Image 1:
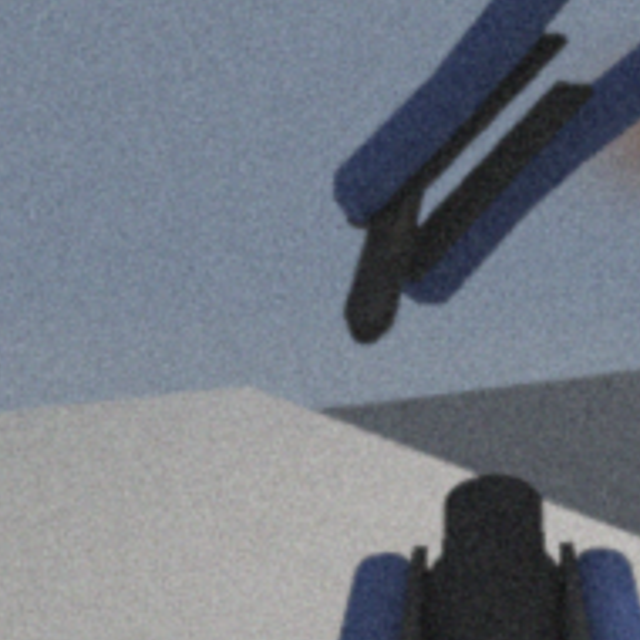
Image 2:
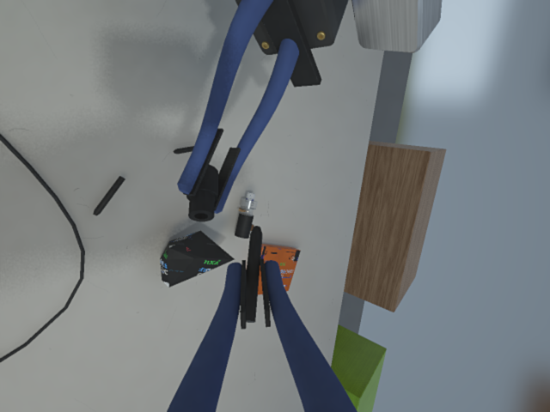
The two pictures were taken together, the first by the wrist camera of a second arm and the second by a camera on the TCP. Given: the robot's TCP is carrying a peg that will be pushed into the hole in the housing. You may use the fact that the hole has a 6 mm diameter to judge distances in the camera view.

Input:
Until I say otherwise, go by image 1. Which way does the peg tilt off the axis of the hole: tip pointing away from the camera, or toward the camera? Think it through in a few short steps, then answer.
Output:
Tip at (364, 333)
20 mm back along its center line: (390, 237)
If it were straight, that would be at (377, 219)
The difference has a component of 16.1 px away from the camera
At about 7.09 px/mm, that's 16.1 / 7.09 = 2.3 mm
Its back end leans asin(2.3 / 20) = 7° that way, so its tip points toward the camera
Answer: Toward
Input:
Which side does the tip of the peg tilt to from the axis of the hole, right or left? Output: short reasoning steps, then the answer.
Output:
Tip at (364, 333)
20 mm back along its center line: (390, 237)
If it were straight, that would be at (377, 219)
The difference has a component of 12.6 px right
At about 8.8 px/mm, that's 12.6 / 8.8 = 1.4 mm
Its back end leans asin(1.4 / 20) = 4° that way, so its tip points left
Answer: Left
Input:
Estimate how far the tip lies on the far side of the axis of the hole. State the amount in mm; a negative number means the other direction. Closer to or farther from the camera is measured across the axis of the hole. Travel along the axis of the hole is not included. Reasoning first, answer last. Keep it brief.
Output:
Image 1: tip at (364, 333), hole at (493, 507)
Image 2: tip at (257, 227), hole at (201, 216)
Let g be the gap along the axis, d the offset away from image 1's camera, and s the offset to the right in image 1
s ≈ -14.3 mm
In image 1 it looks 17.9 mm out along the axis: 0.76 g - 0.65 d - 0.05 s = 17.9
In image 2 it looks 4.0 mm out along the axis: 0.89 g + 0.31 d - 0.34 s = 4.0
Solving: g = 5.9 mm, d = -19.6 mm
Answer: -19.6
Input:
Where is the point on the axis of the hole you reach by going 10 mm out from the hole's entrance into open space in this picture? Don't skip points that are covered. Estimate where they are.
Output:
(492, 442)
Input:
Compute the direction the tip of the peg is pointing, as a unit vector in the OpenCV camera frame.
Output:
[0.01, 0.58, -0.82]
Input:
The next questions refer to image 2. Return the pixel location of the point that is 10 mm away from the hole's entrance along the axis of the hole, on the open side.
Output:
(200, 237)
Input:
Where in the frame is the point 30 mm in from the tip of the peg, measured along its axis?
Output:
(250, 296)
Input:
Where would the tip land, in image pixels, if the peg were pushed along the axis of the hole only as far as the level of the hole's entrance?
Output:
(256, 215)
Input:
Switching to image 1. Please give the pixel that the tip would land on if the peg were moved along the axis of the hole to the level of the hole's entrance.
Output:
(360, 371)
